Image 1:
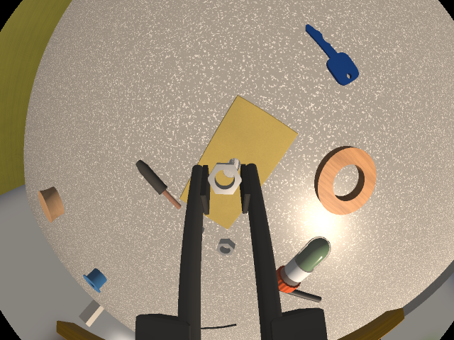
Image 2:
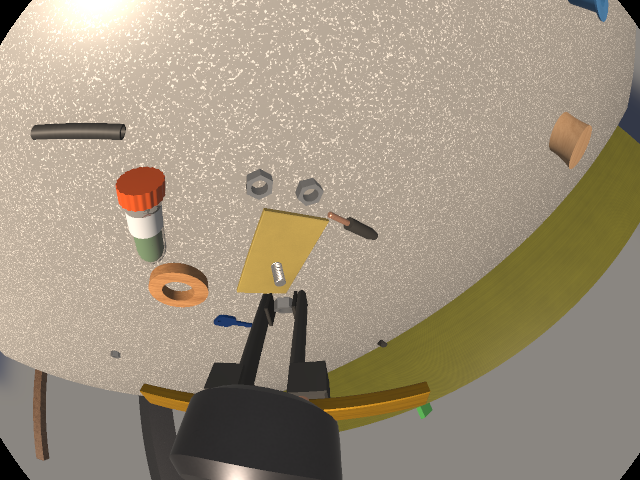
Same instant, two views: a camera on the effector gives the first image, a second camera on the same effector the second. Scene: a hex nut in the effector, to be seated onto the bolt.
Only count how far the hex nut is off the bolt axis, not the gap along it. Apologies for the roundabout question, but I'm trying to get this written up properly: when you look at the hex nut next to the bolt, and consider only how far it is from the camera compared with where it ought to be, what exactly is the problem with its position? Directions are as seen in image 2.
It's too far from the camera
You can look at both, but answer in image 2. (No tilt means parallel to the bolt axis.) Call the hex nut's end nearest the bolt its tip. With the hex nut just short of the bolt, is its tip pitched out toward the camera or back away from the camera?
Out toward the camera
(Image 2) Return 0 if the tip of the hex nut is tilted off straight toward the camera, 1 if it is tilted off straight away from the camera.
0
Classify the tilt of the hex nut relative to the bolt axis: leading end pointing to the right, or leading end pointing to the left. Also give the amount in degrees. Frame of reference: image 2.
Right, 12°
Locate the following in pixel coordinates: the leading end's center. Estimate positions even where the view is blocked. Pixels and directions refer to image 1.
(224, 176)
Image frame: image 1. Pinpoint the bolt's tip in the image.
(229, 171)
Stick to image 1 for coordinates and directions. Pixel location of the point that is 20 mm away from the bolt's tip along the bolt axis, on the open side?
(221, 183)
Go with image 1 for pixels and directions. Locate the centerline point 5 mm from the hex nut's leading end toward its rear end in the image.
(224, 178)
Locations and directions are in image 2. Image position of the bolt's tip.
(280, 283)
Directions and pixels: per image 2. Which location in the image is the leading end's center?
(284, 300)
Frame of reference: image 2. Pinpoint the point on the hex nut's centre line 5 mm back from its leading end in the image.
(284, 307)
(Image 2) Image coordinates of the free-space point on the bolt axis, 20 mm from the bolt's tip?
(286, 309)
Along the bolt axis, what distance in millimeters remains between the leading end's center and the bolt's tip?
12.8 mm
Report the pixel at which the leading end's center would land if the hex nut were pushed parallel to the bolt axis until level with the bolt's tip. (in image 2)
(280, 284)
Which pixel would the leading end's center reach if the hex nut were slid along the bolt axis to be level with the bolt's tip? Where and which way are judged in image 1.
(229, 169)
